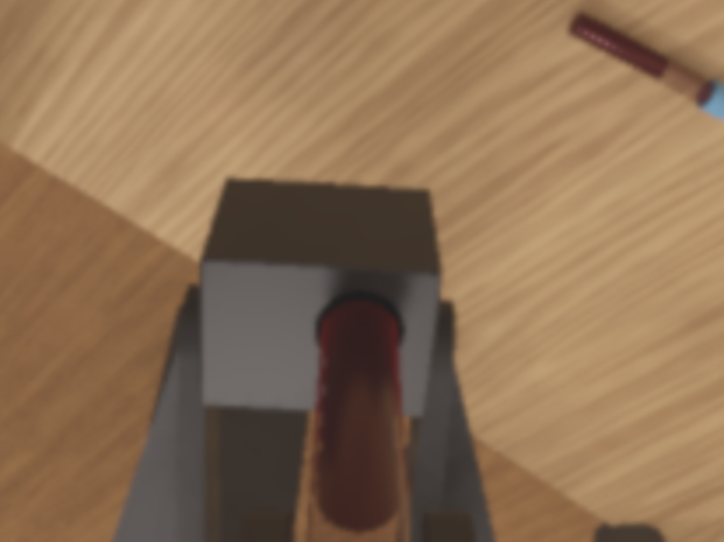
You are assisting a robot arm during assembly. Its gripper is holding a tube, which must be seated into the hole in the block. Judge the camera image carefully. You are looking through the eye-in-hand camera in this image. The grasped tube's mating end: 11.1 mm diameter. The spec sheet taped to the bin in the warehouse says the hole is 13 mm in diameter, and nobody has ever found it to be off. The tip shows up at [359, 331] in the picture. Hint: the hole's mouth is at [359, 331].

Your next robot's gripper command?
It's lined up and straight, so guide it straight in.

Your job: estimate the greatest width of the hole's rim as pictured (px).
91

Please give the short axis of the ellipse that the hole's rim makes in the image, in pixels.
79

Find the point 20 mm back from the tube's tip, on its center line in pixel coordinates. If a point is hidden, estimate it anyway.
[359, 406]

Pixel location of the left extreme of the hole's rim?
[314, 331]

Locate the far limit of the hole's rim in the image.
[359, 370]

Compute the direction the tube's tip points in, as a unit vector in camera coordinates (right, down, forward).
[0.00, -0.61, 0.79]

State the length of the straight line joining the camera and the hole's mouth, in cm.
15.5 cm

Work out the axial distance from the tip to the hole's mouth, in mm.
0

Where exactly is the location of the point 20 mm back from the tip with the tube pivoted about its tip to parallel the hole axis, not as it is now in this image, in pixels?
[359, 406]

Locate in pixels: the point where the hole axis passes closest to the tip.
[359, 331]

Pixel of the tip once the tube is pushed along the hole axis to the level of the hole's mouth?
[359, 331]

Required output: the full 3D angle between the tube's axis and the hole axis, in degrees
0
